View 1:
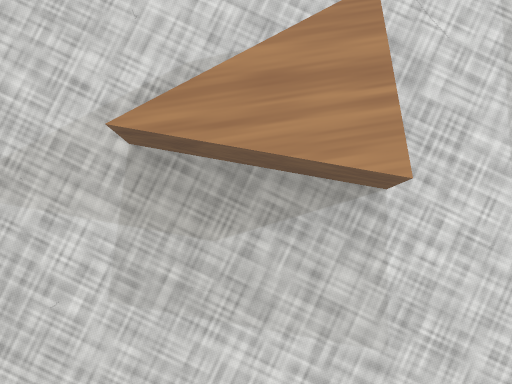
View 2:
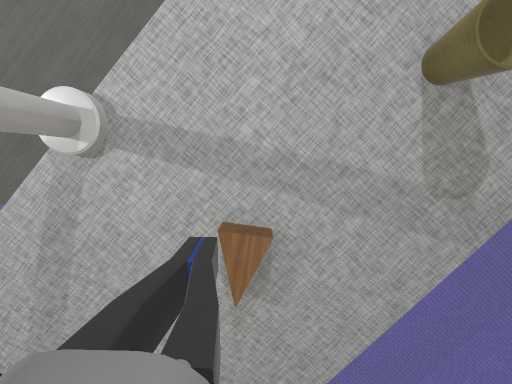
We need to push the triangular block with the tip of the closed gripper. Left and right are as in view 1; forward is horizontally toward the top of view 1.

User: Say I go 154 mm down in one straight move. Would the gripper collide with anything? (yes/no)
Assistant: no
